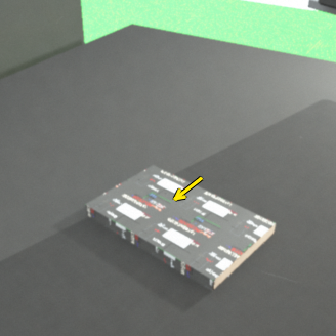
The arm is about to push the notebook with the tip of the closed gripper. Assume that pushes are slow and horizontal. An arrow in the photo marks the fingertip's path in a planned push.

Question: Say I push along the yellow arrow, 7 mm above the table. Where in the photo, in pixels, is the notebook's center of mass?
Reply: [178, 218]

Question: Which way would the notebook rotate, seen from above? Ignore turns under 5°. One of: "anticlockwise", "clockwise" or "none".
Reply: anticlockwise
